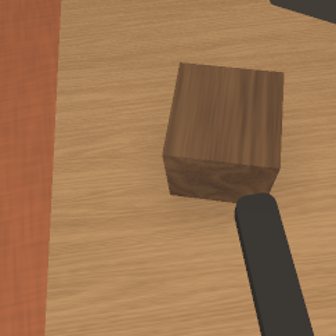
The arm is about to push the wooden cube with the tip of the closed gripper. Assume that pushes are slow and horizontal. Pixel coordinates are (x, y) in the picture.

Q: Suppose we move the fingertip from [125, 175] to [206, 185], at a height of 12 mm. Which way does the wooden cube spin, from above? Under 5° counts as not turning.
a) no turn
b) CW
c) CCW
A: c
